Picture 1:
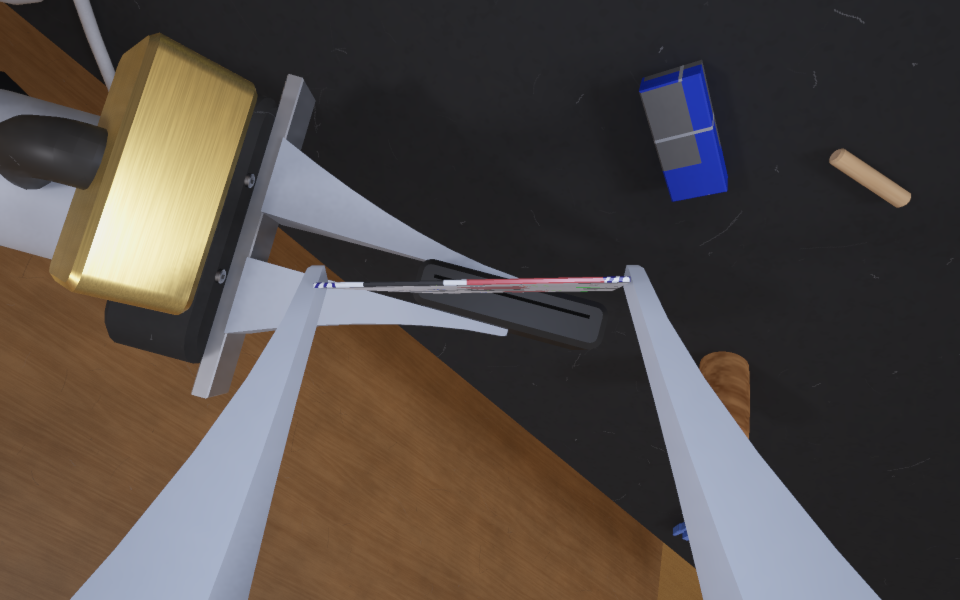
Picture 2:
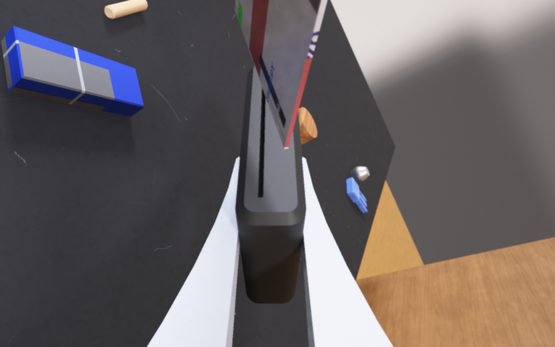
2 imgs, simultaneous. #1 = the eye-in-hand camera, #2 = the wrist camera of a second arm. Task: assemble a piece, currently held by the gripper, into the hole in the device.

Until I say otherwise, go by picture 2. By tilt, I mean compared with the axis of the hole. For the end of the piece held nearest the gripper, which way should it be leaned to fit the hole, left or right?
left

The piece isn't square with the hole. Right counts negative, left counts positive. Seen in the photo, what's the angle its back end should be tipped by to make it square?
7°

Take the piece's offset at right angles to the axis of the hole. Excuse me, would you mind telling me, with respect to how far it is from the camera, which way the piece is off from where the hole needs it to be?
Too far from the camera

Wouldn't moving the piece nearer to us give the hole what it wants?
Yes

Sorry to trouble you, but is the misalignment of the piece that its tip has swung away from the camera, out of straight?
Yes

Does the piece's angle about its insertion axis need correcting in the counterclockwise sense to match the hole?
No.

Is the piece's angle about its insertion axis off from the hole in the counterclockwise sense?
Yes.

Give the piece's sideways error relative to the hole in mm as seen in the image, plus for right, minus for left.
-1 mm

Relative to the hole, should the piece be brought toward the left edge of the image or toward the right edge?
It should be brought toward the right edge.

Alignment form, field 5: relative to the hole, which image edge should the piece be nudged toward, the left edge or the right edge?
Right edge
